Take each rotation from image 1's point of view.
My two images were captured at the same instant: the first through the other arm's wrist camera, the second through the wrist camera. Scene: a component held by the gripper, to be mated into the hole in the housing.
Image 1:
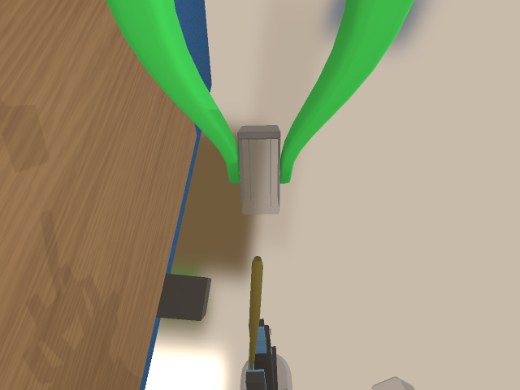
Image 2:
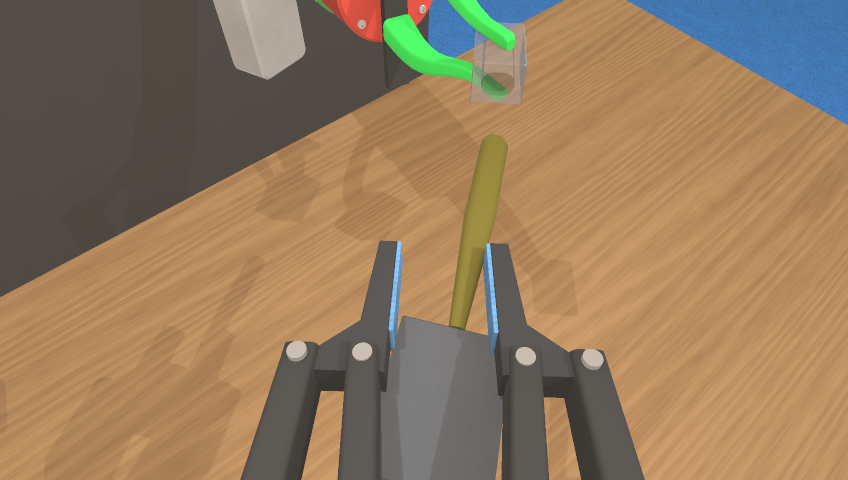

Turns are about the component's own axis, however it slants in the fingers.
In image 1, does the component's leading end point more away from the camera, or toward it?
Toward
